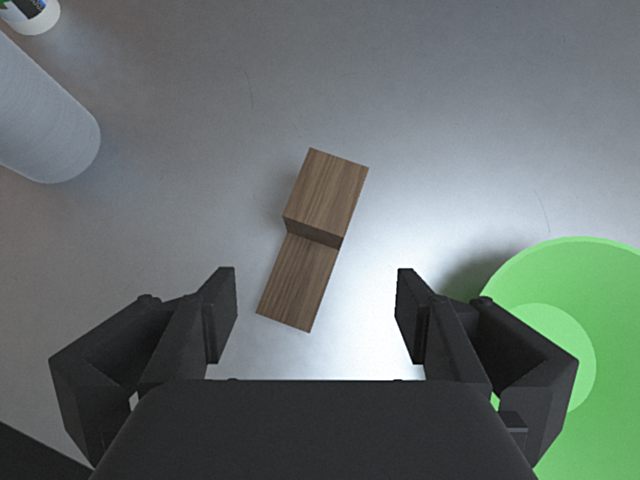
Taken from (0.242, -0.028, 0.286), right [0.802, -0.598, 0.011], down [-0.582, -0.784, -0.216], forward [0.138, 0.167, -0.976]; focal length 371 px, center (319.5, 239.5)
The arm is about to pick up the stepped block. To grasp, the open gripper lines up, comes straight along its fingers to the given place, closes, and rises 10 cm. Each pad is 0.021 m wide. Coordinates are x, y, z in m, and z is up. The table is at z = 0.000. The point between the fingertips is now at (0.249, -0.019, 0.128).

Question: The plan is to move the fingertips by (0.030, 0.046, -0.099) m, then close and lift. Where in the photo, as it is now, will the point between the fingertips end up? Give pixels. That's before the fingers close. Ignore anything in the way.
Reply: (311, 225)

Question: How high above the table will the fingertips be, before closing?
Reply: 0.029 m

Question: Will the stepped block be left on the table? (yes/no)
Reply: no

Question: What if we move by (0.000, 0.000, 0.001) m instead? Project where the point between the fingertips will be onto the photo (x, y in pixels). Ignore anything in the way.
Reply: (316, 292)

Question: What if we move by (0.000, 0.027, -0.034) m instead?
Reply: (285, 256)
